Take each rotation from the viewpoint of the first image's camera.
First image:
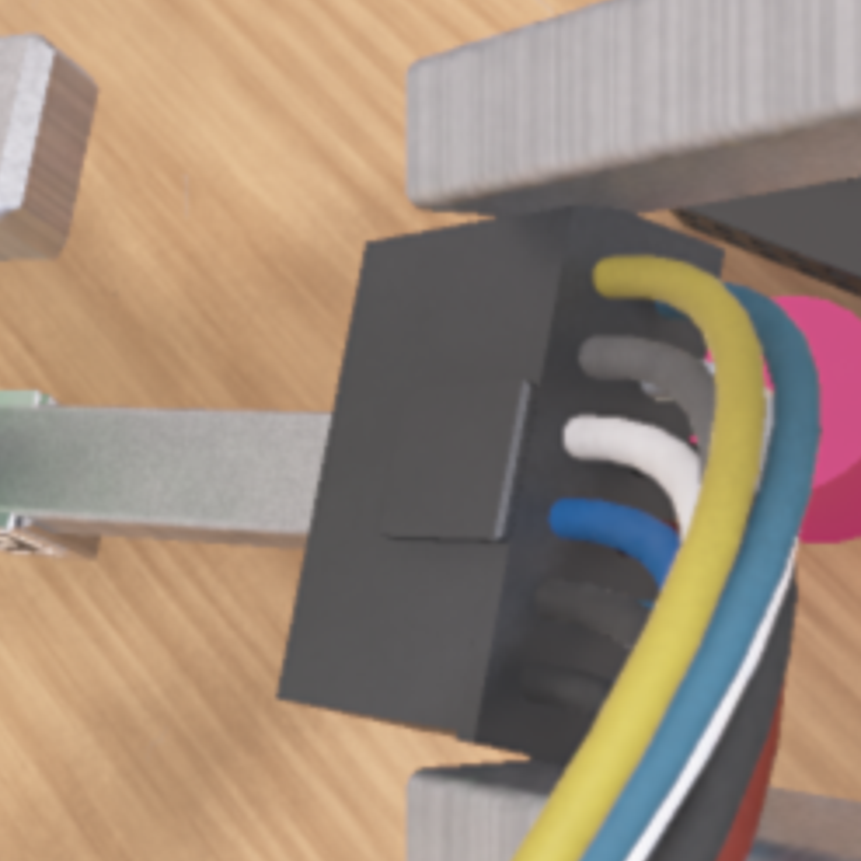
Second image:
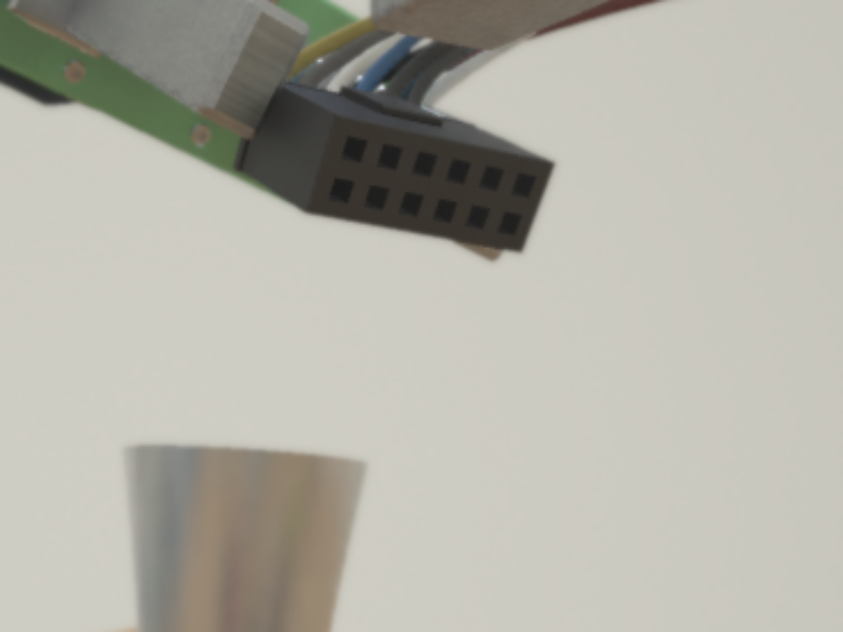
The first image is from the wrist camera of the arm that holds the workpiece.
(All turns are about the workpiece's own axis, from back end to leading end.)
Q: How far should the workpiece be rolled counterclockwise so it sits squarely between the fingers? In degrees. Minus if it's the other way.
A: 13
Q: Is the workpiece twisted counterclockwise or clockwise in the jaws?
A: Clockwise
